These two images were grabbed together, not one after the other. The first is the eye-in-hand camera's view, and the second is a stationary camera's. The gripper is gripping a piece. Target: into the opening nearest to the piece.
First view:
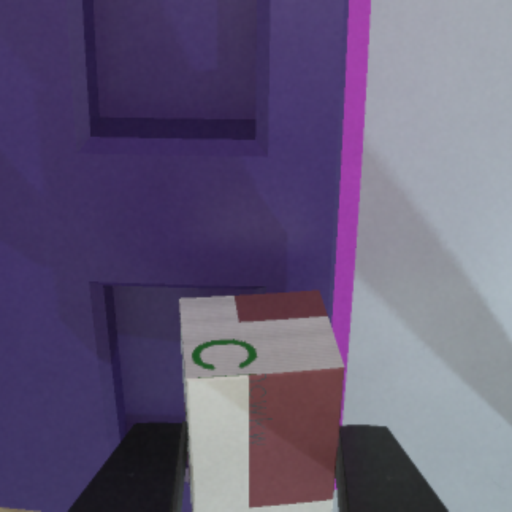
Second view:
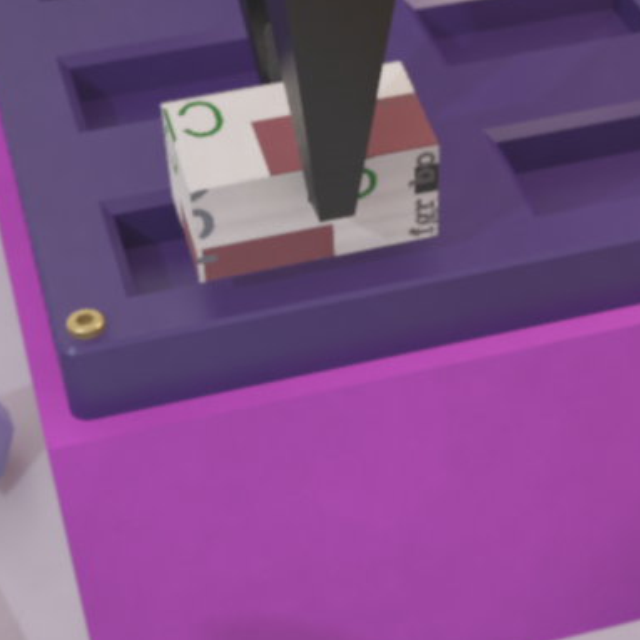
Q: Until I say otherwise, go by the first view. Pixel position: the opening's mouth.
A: [182, 393]
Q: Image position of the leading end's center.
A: [249, 390]
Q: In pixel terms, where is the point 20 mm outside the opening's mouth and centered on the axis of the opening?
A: [172, 470]
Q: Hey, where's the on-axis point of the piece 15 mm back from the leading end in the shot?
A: [260, 451]
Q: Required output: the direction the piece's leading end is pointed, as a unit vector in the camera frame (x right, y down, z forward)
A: [-0.14, -0.35, 0.93]
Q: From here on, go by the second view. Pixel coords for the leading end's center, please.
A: [303, 216]
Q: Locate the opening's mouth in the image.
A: [248, 221]
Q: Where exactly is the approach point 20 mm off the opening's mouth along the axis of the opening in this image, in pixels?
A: [237, 125]
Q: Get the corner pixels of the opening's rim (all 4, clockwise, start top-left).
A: [111, 205], [351, 160], [389, 238], [136, 288]
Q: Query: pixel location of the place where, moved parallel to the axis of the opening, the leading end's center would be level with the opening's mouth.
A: [307, 252]
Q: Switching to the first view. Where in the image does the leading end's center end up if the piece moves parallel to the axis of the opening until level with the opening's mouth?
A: [250, 362]
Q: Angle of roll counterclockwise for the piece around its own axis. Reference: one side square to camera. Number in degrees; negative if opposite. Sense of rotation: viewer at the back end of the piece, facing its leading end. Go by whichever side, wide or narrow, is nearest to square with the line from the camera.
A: -8
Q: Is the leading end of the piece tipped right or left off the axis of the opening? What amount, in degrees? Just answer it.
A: 8° left
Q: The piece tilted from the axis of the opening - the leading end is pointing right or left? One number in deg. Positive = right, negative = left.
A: -8
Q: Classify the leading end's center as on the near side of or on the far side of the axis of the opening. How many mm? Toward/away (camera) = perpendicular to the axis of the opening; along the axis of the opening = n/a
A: 8.7 mm to the near side
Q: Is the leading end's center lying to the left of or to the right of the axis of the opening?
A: right
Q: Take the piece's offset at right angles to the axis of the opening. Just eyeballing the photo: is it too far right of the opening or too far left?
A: It's too far right.
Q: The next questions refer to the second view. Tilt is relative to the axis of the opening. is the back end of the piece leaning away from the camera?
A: no
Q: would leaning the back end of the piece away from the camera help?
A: yes
